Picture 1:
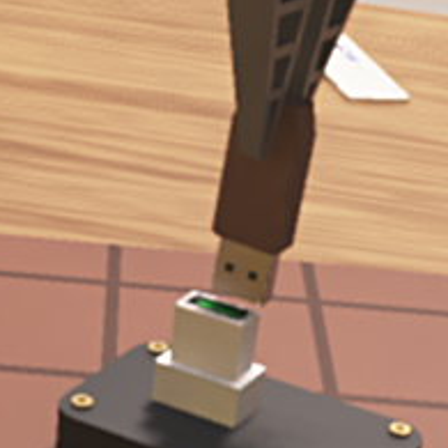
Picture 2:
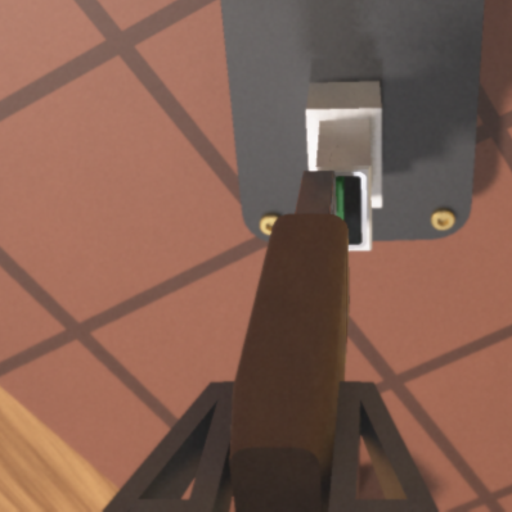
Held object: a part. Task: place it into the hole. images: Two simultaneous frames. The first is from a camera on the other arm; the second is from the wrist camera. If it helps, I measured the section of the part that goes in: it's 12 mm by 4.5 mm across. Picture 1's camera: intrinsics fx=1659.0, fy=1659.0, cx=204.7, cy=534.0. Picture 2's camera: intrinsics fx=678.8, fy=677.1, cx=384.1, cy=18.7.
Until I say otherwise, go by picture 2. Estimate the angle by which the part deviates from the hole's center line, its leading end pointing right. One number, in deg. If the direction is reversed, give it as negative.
3
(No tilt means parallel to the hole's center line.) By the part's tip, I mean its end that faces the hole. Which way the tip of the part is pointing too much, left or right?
It points too much to the right.
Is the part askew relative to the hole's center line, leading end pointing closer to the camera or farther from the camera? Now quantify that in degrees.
Farther, 2°
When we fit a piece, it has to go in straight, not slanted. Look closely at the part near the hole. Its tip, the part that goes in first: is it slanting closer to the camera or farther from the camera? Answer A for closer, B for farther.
B
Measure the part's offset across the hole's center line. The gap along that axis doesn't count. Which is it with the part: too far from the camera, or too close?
Too close to the camera, 3.0 mm.
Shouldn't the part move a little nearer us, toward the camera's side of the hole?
No
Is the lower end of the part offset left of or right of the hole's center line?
Left
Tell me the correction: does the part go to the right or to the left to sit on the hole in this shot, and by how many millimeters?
To the right, 3.5 millimeters
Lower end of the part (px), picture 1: (240, 294)
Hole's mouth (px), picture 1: (217, 307)
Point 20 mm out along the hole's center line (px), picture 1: (229, 214)
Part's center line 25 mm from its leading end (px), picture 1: (263, 177)
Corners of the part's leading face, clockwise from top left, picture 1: (209, 288), (219, 282), (271, 301), (262, 307)
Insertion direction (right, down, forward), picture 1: [-0.11, 0.84, 0.53]
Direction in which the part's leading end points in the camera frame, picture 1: [-0.17, 0.84, 0.51]
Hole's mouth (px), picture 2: (344, 211)
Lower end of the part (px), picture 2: (320, 205)
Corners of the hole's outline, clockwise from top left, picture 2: (325, 176), (361, 175), (362, 244), (328, 245)
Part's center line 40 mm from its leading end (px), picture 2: (279, 484)
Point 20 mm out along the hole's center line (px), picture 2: (342, 319)
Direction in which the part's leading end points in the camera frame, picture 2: [0.00, -0.35, 0.94]
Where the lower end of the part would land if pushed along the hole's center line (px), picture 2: (321, 194)
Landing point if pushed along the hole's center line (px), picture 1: (239, 306)
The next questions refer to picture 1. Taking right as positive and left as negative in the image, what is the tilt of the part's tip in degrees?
-3°
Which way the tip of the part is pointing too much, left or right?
It points too much to the left.
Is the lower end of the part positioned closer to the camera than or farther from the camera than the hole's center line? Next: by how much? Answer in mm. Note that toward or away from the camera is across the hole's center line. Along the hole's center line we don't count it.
Farther, 1.7 mm
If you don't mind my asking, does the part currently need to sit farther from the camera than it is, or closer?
closer
